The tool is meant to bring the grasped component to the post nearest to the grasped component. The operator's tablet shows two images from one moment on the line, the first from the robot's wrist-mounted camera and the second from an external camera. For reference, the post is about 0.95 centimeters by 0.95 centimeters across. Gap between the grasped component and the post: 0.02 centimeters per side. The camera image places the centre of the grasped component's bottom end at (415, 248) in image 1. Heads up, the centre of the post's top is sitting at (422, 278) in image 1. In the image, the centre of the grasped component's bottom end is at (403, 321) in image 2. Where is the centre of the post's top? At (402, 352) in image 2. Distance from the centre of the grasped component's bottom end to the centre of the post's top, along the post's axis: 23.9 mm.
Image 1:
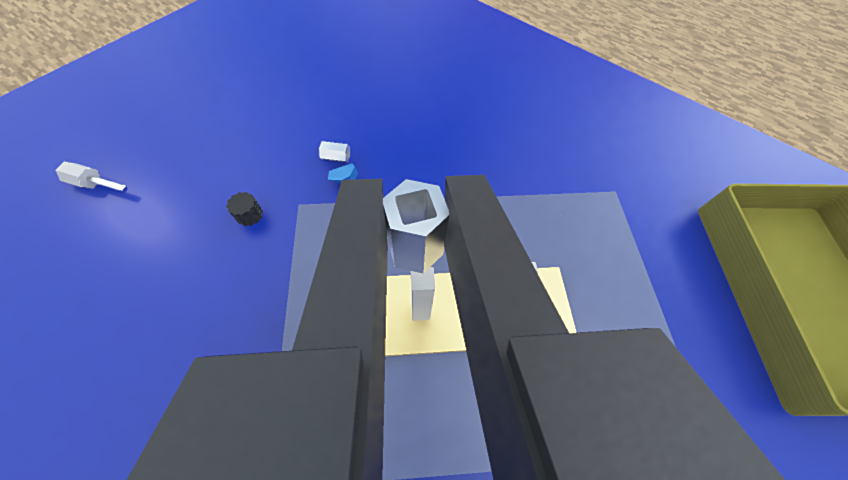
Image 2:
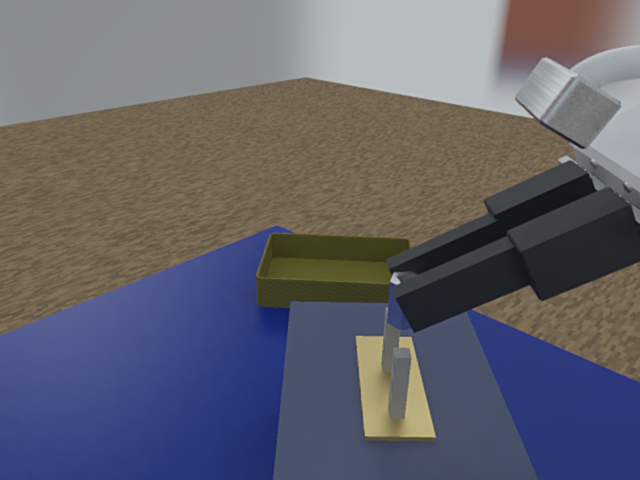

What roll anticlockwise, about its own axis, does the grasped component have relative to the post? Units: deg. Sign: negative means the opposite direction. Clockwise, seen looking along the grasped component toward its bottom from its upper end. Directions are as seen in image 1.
13

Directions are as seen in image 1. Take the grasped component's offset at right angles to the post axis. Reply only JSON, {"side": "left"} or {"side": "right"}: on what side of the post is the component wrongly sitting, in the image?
{"side": "left"}

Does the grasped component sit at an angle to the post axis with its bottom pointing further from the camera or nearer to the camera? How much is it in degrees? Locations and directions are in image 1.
0°

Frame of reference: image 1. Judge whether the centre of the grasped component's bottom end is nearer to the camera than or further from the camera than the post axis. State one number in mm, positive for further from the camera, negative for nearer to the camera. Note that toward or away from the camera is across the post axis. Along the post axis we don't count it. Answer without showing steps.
1.4
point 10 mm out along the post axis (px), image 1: (423, 268)
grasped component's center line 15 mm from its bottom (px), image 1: (415, 227)
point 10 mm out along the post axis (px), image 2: (403, 338)
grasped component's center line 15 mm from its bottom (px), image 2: (405, 298)
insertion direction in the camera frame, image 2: [-0.02, 0.90, 0.44]
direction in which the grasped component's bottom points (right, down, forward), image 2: [-0.02, 0.90, 0.44]
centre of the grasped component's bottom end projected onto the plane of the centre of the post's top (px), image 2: (400, 356)
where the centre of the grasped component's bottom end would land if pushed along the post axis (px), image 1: (414, 274)
